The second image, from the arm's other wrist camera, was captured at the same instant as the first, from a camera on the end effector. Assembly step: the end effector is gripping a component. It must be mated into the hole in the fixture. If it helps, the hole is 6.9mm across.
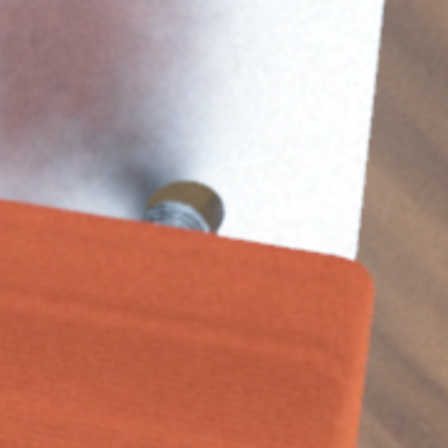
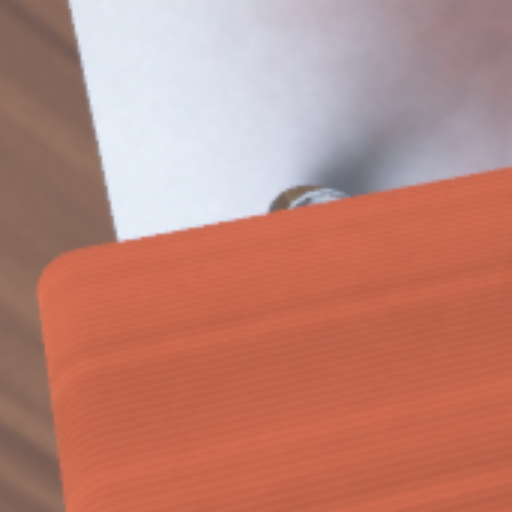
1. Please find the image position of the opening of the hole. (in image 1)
(185, 214)
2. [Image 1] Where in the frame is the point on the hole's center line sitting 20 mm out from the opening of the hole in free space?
(216, 375)
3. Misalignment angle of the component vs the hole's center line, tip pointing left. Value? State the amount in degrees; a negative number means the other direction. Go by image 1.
-17
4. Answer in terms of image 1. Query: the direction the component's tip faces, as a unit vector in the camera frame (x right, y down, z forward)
[0.29, -0.44, 0.85]
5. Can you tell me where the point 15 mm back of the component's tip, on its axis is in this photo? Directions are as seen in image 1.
(135, 344)
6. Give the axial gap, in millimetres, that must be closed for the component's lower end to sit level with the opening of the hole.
1 mm
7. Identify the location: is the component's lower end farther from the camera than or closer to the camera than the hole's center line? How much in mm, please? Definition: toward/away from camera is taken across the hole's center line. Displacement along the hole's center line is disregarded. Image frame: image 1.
1 mm farther
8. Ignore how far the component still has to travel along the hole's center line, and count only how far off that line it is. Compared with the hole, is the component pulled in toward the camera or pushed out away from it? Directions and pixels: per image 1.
Pushed out
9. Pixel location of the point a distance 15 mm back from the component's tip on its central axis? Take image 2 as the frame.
(351, 349)
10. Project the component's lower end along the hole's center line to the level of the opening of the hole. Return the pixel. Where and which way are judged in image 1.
(174, 223)
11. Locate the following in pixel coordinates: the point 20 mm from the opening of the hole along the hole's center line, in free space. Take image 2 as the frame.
(255, 413)
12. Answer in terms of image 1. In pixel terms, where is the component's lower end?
(175, 229)
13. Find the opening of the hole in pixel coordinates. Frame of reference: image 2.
(313, 223)
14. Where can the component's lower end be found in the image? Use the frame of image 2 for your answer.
(321, 221)
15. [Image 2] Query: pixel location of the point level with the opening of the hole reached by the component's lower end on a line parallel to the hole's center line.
(323, 213)
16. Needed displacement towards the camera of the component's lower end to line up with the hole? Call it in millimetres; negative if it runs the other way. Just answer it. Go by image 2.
-1
